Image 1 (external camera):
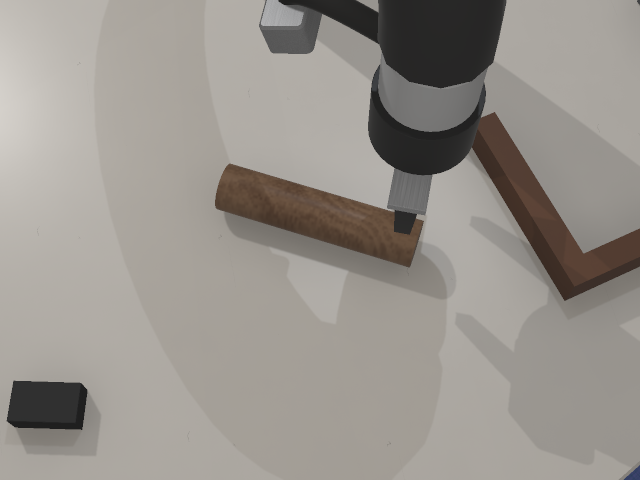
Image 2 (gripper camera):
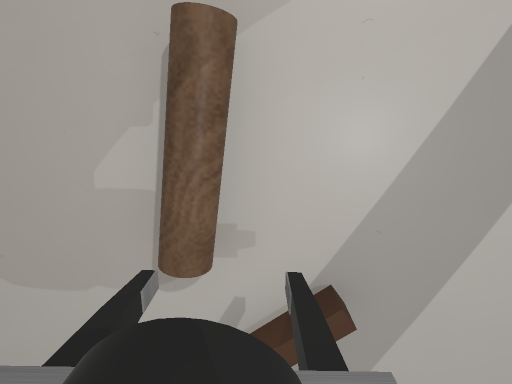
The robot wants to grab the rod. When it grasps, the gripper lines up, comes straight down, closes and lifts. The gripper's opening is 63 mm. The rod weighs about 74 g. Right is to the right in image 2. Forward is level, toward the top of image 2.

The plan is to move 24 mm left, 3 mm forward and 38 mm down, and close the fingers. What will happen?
It's held firmly, and lifts cleanly.

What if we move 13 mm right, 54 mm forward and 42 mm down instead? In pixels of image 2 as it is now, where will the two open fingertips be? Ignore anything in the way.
(196, 159) and (302, 160)

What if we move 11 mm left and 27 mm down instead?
(156, 253) and (262, 254)
